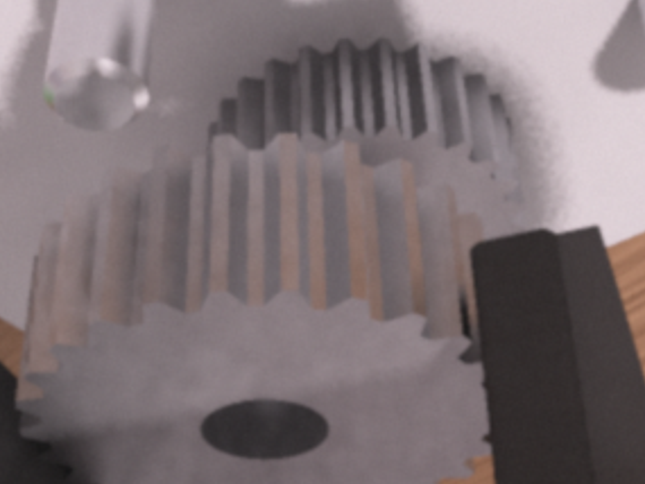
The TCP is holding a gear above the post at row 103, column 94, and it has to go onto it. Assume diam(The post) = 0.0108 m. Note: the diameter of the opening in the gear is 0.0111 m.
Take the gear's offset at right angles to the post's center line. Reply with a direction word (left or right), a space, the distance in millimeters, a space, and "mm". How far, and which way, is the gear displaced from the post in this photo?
right 17 mm
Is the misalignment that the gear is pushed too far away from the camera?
Yes
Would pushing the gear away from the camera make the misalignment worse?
Yes
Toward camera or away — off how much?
1 mm away from the camera.
